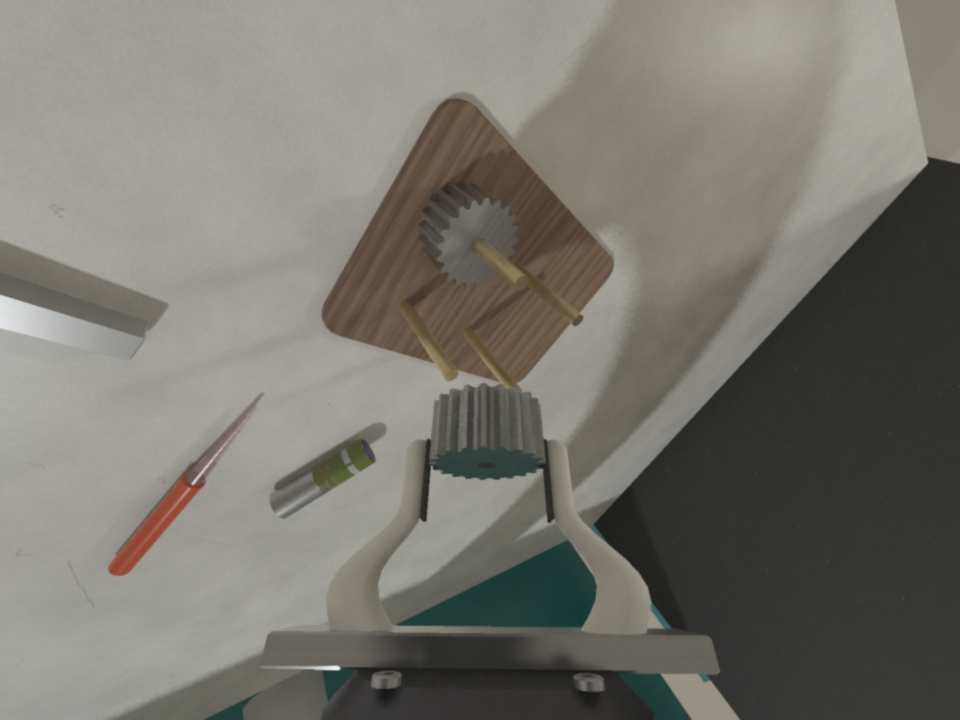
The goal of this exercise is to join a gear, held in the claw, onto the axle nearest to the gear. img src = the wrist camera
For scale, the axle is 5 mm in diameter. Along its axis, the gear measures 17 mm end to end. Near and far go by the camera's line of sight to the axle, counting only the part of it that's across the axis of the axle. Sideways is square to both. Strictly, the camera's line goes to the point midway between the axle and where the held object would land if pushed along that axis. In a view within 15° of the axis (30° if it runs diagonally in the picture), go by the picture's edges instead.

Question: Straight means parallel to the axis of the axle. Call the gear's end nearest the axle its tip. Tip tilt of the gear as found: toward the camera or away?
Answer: As found, the tip is tilted 3° toward the camera.
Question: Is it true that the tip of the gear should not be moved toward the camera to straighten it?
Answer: Yes
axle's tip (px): (451, 375)
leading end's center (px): (486, 408)
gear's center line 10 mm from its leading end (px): (486, 440)
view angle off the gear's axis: 65°
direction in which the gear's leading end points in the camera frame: [0.01, -0.85, 0.53]
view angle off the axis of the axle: 51°
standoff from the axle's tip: 18 mm
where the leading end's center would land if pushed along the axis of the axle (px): (460, 370)
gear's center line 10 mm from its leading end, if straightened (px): (504, 433)
